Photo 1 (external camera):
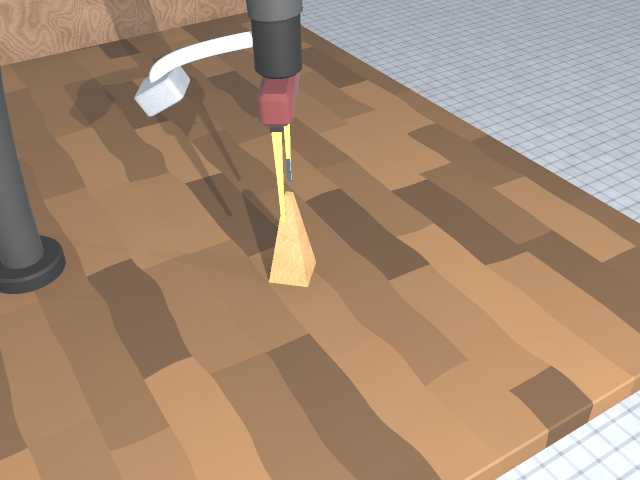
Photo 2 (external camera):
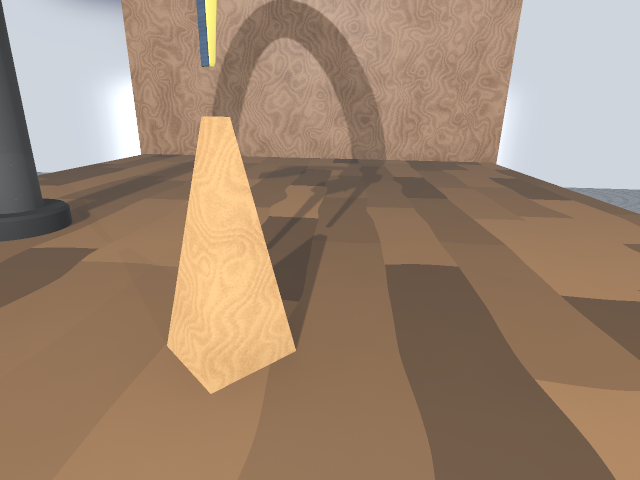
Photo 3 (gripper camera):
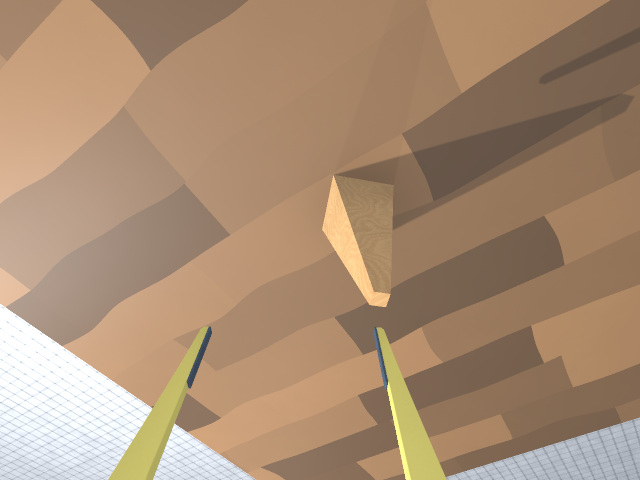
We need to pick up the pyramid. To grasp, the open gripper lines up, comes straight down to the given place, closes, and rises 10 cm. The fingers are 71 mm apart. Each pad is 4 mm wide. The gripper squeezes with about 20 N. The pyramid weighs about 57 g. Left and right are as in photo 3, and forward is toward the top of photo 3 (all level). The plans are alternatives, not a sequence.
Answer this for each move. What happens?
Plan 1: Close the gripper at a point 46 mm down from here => A finger hits the pyramid on the way in.
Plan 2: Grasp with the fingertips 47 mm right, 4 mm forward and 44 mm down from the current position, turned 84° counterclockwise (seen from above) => It's held firmly, and lifts cleanly.
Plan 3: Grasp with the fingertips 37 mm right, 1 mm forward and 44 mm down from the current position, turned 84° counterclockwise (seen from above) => It's held firmly, and lifts cleanly.
